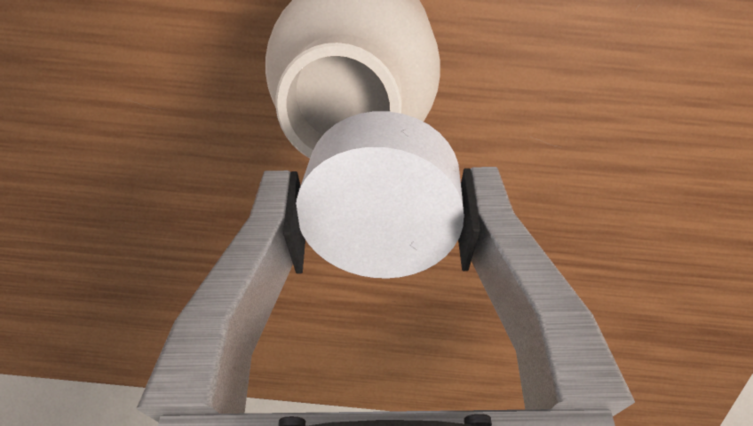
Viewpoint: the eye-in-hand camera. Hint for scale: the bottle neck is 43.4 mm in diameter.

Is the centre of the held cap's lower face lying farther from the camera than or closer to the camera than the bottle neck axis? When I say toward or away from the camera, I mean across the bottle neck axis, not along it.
farther

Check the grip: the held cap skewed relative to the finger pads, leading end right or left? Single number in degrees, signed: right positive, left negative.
5

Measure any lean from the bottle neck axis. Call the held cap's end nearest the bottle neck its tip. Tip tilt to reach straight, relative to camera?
10° away from the camera.

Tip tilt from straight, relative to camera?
10° toward the camera.

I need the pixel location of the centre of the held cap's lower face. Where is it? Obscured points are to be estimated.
(383, 179)

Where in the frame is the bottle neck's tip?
(338, 109)

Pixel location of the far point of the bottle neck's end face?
(327, 164)

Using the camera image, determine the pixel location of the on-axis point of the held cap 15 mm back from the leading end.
(380, 208)

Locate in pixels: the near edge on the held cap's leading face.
(401, 113)

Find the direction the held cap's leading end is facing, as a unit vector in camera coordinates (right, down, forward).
[0.08, -0.62, 0.78]

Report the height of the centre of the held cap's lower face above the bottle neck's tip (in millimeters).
24 mm

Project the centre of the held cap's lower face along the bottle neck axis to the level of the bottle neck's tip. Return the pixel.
(385, 151)

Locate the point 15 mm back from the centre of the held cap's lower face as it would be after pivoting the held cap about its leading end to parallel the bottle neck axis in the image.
(381, 201)

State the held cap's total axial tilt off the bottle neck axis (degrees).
10°
